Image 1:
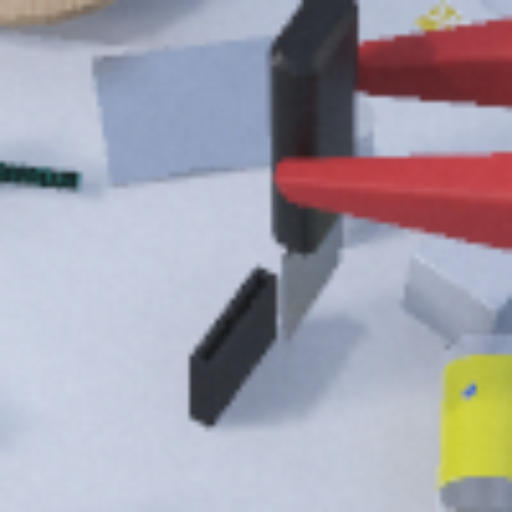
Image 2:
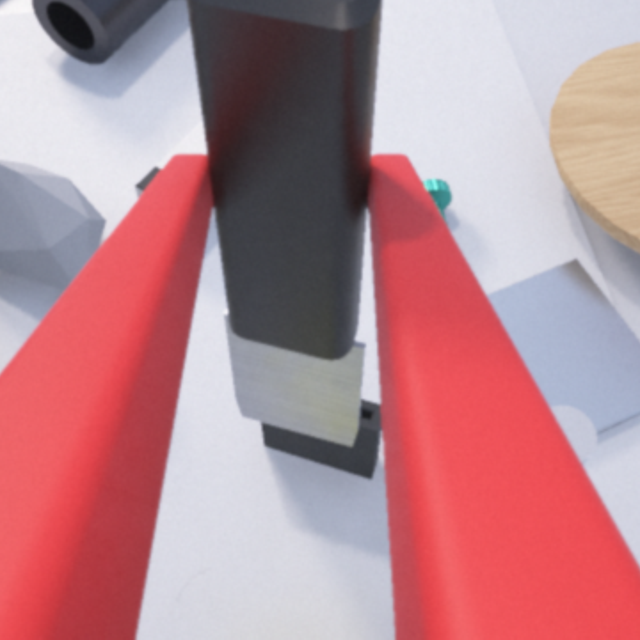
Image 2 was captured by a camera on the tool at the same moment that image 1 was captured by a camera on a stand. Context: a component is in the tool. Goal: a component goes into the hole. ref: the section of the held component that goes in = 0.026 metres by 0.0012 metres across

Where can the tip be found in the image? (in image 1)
(312, 302)
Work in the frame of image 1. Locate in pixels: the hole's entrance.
(234, 318)
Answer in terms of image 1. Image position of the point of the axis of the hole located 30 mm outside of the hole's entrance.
(236, 261)
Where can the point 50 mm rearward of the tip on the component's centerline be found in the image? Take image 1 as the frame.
(313, 194)
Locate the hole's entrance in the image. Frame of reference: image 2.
(320, 399)
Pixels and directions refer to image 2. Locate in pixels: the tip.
(296, 430)
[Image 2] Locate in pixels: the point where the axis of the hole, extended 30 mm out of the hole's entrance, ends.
(319, 342)
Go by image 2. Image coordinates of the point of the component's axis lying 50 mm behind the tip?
(293, 298)
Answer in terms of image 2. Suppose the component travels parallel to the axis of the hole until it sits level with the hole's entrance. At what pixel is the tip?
(300, 478)
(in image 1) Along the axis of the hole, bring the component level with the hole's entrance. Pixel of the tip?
(307, 354)
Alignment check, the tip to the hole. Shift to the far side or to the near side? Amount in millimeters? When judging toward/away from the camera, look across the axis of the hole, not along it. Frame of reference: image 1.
Far side, 8.4 mm
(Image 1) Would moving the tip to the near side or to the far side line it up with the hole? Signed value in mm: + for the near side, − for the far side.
-8.4
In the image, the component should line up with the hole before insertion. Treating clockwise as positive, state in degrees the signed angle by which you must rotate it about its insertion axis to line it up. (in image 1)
+2°
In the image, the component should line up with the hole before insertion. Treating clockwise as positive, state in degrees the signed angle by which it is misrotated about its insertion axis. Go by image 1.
-2°
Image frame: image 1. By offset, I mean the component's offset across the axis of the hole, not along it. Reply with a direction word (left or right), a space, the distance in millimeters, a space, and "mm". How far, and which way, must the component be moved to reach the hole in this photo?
left 18.5 mm
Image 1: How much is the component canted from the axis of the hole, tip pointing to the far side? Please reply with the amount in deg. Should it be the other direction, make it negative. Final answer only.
-1
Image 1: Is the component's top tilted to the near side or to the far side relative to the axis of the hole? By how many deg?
Far side, 1°
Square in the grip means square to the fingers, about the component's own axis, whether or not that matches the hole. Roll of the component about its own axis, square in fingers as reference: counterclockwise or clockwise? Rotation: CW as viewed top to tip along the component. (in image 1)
Clockwise
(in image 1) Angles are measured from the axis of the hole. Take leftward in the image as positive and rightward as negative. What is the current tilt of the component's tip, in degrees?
-2°
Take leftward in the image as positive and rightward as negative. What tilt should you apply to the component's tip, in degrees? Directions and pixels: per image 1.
2°
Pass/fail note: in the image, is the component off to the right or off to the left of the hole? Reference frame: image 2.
Off to the left
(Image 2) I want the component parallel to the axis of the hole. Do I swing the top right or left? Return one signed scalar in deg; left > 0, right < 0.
1
